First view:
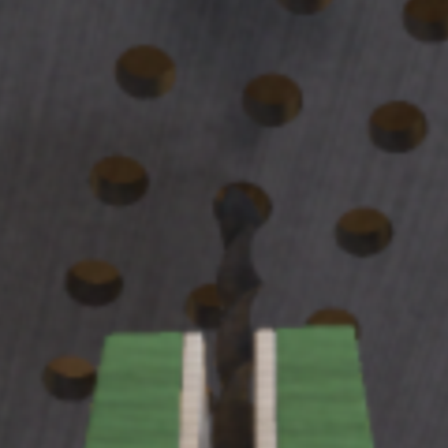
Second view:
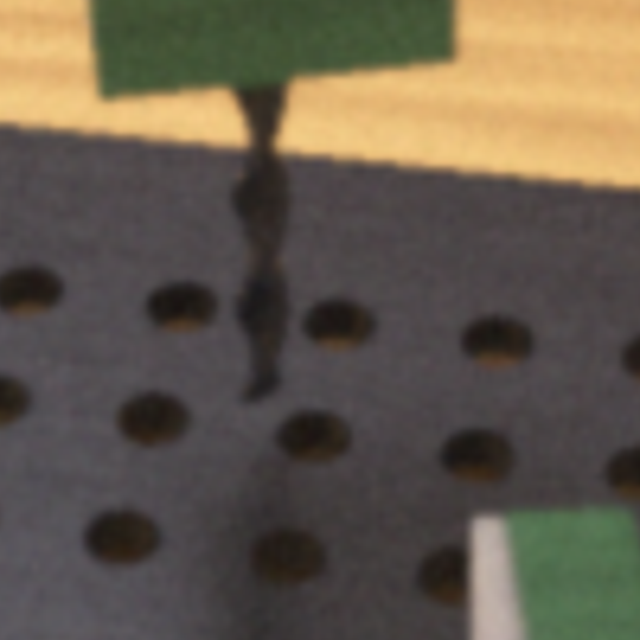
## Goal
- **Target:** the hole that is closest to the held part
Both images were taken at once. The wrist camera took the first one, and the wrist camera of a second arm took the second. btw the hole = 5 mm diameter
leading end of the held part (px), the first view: (241, 202)
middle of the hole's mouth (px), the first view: (242, 207)
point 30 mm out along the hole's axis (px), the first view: (238, 429)
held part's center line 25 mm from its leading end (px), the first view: (238, 389)
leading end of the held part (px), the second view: (262, 389)
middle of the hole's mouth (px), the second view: (314, 437)
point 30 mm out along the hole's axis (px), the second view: (316, 71)
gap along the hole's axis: 4.6 mm
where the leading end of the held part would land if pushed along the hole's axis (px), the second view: (262, 440)
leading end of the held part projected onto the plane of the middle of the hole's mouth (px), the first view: (242, 173)

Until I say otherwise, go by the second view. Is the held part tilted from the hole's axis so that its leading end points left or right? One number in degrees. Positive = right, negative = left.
0.0

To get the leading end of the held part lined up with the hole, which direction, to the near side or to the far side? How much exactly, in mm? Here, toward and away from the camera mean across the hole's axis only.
far side, 0.2 mm

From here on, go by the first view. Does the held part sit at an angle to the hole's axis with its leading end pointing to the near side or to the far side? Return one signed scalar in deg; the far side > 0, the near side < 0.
0.0
